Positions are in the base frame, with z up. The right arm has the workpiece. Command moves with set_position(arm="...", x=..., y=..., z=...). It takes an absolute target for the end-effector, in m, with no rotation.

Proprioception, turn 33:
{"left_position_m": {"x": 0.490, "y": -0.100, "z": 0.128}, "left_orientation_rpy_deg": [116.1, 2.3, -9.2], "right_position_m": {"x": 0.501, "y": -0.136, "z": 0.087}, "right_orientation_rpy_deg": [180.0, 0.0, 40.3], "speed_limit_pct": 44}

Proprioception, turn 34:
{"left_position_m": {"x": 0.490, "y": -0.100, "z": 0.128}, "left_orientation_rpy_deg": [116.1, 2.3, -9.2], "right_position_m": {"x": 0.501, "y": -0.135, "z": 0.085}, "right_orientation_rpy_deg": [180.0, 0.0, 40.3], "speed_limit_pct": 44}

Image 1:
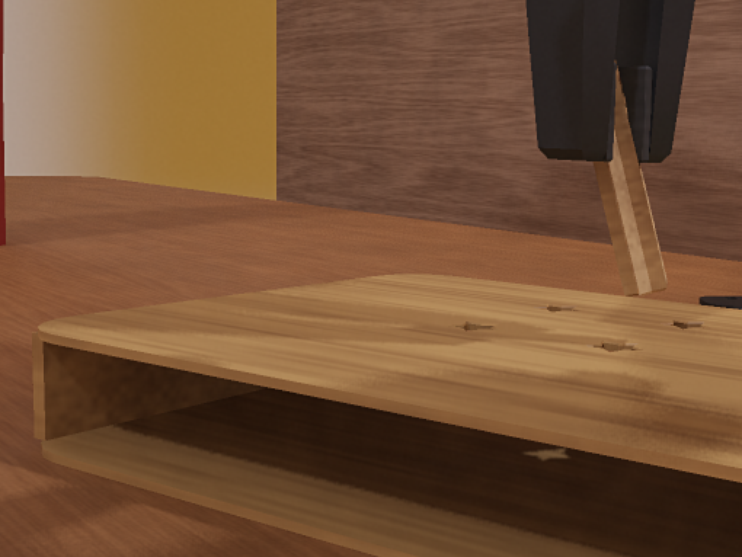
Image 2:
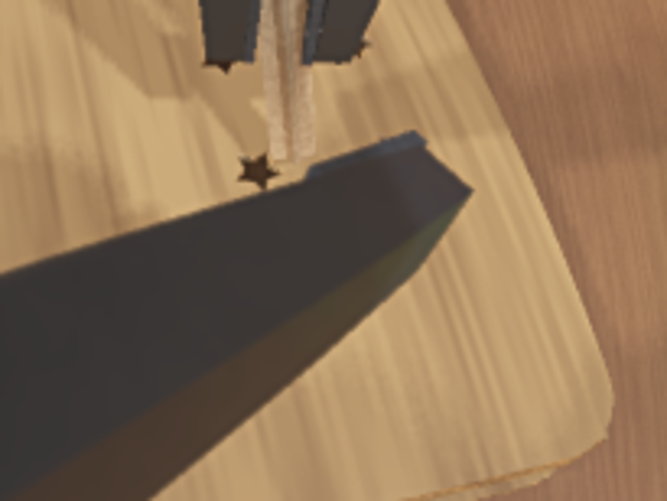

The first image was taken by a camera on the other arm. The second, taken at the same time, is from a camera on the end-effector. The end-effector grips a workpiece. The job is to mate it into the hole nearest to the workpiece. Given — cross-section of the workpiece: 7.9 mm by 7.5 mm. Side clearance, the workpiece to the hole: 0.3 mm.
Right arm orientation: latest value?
[180.0, 0.0, 40.3]
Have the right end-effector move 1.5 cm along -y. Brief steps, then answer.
Now at {"x": 0.501, "y": -0.135, "z": 0.085}
Move by {"x": 0.000, "y": -0.015, "z": 0.000}
x: 0.501 + 0.000 = 0.501
y: -0.135 - 0.015 = -0.150
z: 0.085 + 0.000 = 0.085
Final answer: set_position(arm="right", x=0.501, y=-0.150, z=0.085)
